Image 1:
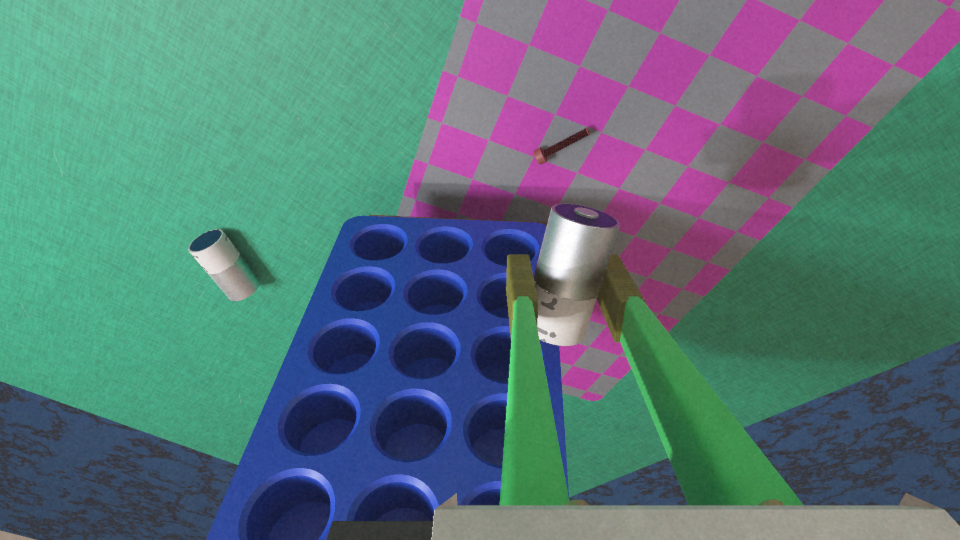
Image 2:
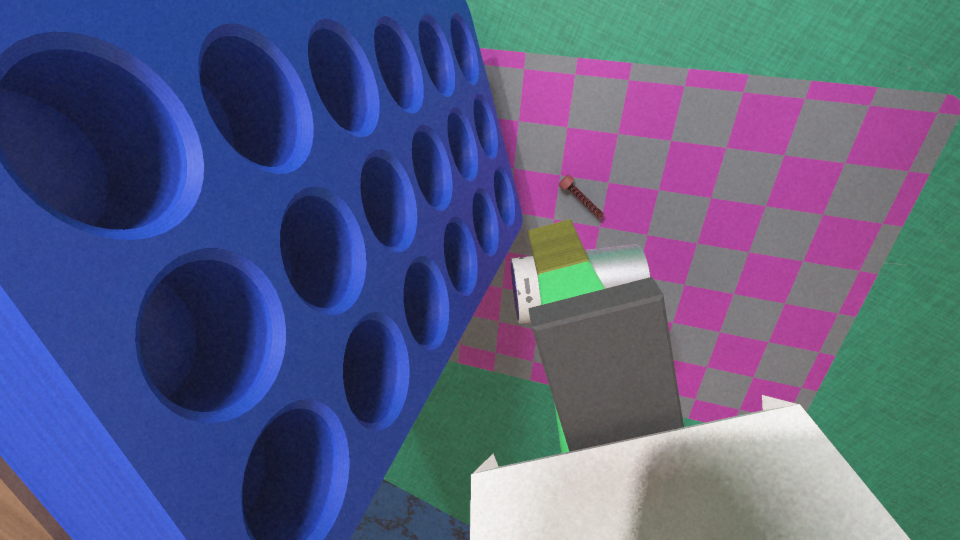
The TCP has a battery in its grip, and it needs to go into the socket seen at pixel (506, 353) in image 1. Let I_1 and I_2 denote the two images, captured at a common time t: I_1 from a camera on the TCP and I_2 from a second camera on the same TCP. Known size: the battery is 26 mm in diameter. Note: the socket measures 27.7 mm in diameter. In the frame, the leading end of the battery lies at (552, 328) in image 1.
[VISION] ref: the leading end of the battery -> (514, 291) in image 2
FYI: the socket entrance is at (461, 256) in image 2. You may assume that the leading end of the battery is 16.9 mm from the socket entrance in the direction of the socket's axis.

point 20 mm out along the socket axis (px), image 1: (508, 323)
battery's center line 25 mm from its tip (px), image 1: (568, 274)
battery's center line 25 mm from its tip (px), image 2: (577, 283)
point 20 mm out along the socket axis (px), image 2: (509, 249)
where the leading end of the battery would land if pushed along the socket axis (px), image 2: (475, 295)
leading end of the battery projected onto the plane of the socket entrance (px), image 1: (549, 353)
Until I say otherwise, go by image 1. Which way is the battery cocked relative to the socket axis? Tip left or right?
left
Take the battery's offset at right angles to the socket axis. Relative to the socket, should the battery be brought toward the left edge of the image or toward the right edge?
It should be brought toward the left edge.
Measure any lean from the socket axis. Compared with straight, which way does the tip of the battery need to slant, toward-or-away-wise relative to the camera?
Away from the camera
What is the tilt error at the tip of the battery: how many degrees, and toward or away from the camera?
19.8° toward the camera
